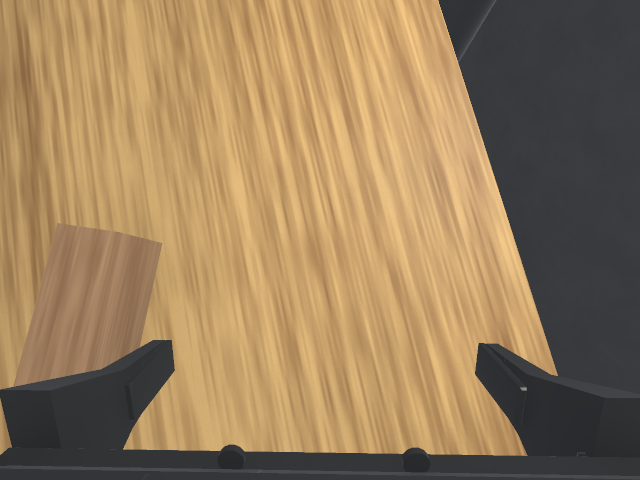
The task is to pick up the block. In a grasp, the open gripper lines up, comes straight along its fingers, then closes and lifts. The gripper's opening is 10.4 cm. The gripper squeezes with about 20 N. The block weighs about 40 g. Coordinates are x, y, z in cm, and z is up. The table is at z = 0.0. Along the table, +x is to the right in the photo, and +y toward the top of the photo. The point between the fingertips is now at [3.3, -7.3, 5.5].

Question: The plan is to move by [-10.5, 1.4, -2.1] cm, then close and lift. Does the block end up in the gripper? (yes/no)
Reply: yes
